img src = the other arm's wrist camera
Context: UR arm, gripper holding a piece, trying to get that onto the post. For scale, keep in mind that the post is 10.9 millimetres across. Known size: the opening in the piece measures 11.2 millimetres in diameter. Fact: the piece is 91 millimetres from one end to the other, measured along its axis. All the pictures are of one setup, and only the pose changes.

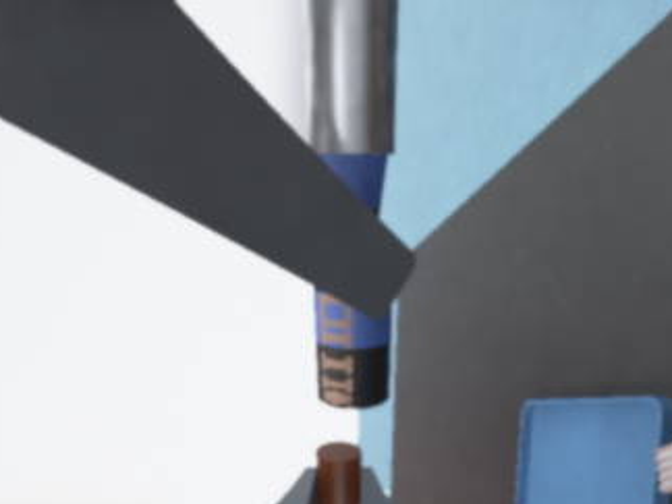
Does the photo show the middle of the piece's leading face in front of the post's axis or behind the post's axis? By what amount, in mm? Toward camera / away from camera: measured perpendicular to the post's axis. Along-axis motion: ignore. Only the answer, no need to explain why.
behind, 5.8 mm

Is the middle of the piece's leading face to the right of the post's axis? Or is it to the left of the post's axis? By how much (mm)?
right, 3.6 mm

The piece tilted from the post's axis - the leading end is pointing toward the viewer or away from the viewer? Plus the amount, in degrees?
0°

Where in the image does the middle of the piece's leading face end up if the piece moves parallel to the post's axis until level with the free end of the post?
(353, 440)

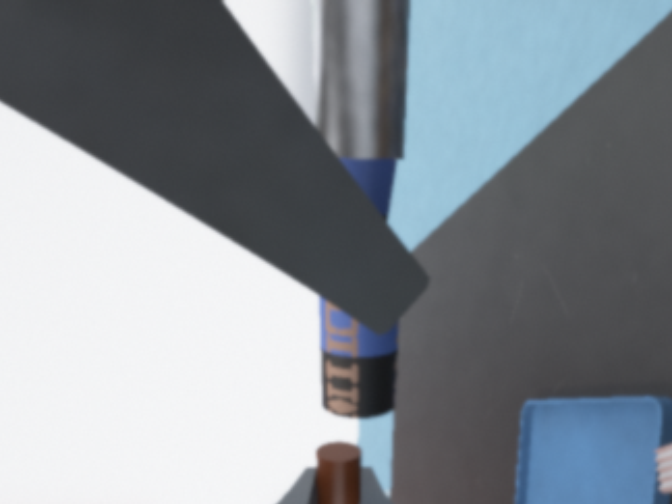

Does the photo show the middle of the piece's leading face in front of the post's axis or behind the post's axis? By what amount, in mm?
behind, 2.3 mm

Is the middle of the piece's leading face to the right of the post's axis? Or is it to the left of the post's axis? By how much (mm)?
right, 4.6 mm

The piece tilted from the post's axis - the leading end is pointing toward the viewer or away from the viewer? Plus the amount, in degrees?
0°

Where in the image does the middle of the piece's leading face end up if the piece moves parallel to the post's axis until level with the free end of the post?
(358, 446)

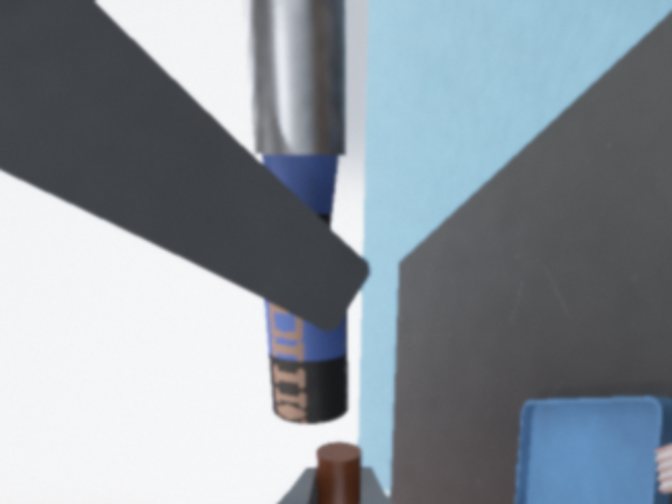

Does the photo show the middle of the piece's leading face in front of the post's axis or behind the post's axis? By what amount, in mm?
in front, 1.5 mm

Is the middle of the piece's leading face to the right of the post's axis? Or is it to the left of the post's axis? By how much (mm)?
left, 6.1 mm

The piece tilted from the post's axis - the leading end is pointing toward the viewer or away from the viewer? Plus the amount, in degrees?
0°

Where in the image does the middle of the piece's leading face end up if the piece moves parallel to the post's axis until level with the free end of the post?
(312, 454)

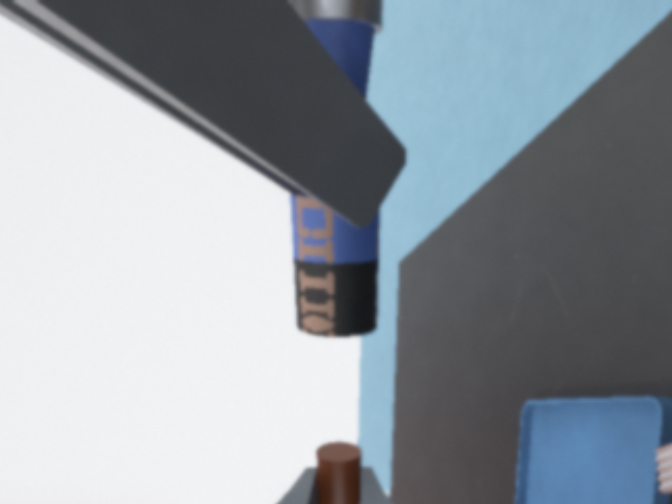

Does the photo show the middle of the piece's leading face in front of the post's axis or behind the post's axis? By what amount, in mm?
0.0 mm

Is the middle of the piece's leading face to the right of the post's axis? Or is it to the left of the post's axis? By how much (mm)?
0.0 mm

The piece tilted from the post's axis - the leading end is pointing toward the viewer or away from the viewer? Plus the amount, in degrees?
0°

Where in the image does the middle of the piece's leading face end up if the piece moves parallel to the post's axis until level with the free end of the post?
(338, 450)

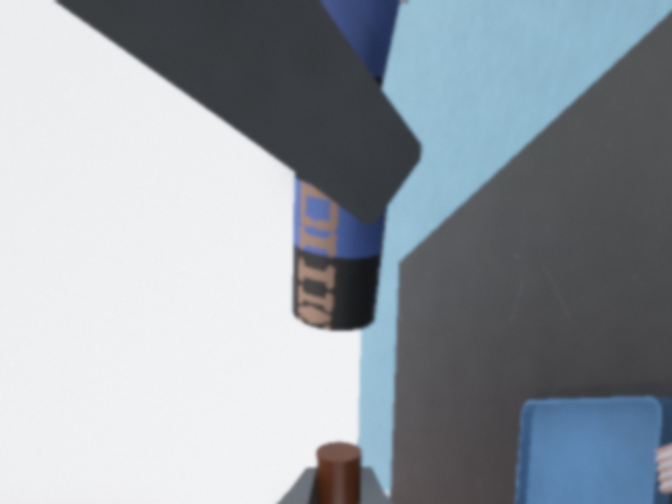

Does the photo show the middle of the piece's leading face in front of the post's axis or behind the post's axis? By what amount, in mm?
in front, 2.1 mm

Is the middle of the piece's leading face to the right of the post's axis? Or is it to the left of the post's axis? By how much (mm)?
left, 0.7 mm

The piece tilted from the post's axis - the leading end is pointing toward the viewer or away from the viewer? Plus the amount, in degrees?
away, 9°

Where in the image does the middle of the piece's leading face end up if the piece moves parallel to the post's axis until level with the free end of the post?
(335, 455)

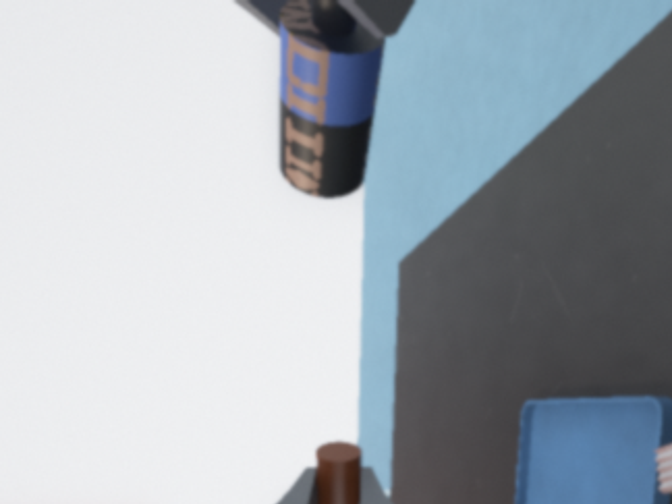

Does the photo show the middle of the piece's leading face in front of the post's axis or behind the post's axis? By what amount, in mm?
behind, 9.8 mm

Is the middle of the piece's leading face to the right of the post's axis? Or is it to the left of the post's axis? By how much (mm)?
left, 2.4 mm

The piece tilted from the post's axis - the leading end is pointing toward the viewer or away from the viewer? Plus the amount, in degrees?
away, 33°

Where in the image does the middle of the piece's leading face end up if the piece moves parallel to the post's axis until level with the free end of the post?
(328, 433)

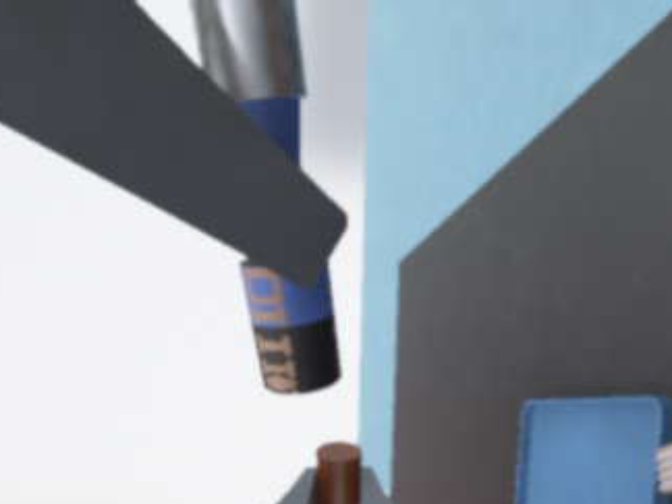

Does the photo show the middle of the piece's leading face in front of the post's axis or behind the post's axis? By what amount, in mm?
in front, 3.3 mm

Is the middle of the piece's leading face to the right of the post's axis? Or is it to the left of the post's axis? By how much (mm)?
left, 7.4 mm

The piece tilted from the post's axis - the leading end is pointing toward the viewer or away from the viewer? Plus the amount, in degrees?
away, 2°

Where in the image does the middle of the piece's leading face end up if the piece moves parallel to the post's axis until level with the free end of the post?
(306, 458)
